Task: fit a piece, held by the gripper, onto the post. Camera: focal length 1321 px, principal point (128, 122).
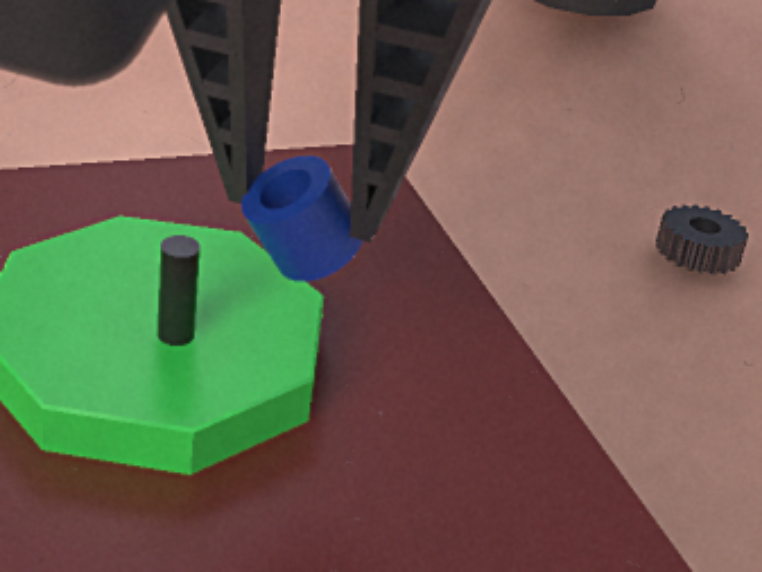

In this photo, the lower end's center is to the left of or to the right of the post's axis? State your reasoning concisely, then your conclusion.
Lower end at (320, 247), post at (180, 245)
Gap along the axis ≈ 6.6 mm
Pushed straight on, it lands at (317, 276)
Its miss has a component of 139.1 px to the right
Scale that way ≈ 5.12 px/mm
Offset = 139.1 / 5.12 = 27.2 mm
So: right
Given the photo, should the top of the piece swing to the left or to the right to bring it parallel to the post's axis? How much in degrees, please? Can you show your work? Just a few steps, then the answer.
Lower end at (320, 247)
10 mm back along its center line: (298, 210)
If it were straight, that would be at (325, 202)
The difference has a component of 27.1 px to the left
At about 5.39 px/mm, that's 27.1 / 5.39 = 5.0 mm
Its top leans asin(5.0 / 10) = 30° that way, so its lower end points to the right
So: 30 degrees right
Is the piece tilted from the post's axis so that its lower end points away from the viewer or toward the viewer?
away
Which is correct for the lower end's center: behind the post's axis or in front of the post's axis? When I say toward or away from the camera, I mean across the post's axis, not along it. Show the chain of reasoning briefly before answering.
Lower end at (320, 247), post at (180, 245)
Gap along the axis ≈ 6.6 mm
Pushed straight on, it lands at (317, 276)
Its miss has a component of 17.3 px toward the viewer
Scale that way ≈ 2.86 px/mm
Offset = 17.3 / 2.86 = 6.0 mm
So: in front
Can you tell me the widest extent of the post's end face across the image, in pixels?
39
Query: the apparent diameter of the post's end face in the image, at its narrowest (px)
22
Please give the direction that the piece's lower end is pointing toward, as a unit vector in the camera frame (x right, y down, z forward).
[0.49, 0.74, 0.46]
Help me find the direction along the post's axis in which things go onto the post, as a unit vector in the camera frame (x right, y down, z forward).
[-0.03, 0.88, 0.47]
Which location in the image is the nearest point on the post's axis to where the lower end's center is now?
(182, 218)
